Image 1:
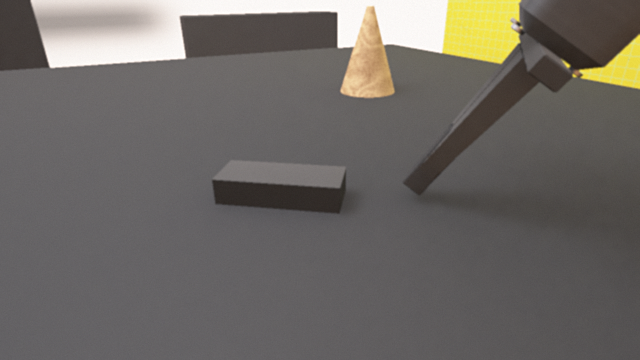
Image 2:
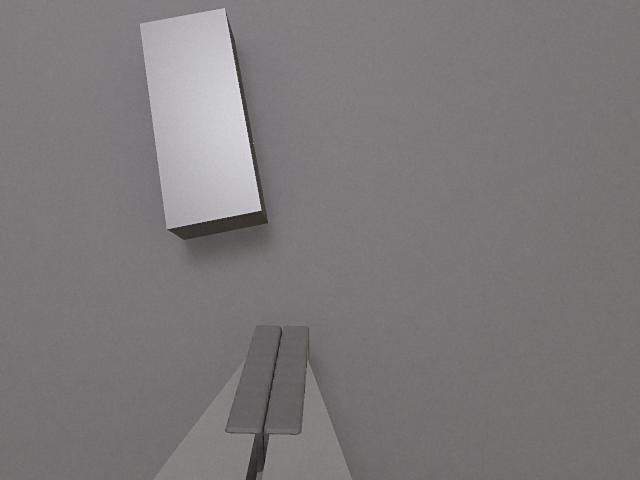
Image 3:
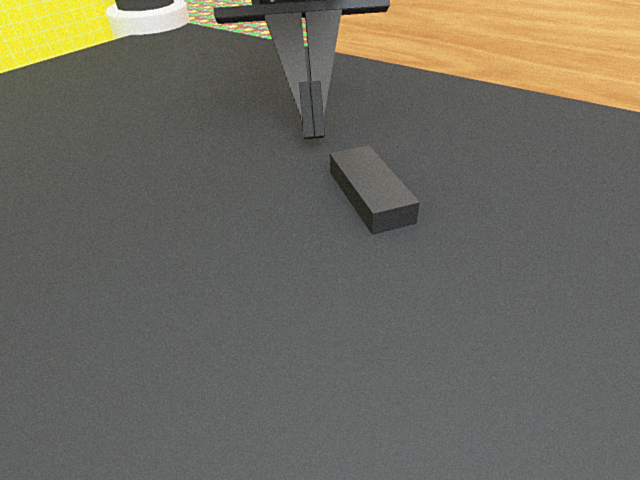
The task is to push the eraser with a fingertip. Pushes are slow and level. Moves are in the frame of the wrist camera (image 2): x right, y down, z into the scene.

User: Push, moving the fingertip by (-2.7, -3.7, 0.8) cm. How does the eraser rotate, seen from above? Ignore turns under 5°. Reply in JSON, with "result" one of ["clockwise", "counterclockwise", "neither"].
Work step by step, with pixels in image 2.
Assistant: The push goes from (282, 342) to (180, 191).
In image 2, it goes mostly up.
The center of mass is at (204, 124).
The push's line passes left of the center of mass.
Pushing up, left of the center of mass, turns it clockwise.
Answer: {"result": "clockwise"}

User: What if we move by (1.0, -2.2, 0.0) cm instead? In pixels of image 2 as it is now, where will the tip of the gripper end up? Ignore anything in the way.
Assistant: (324, 248)

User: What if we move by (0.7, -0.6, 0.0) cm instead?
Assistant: (311, 317)

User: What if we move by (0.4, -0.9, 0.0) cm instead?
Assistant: (301, 303)

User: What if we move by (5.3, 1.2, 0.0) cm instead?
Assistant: (503, 392)
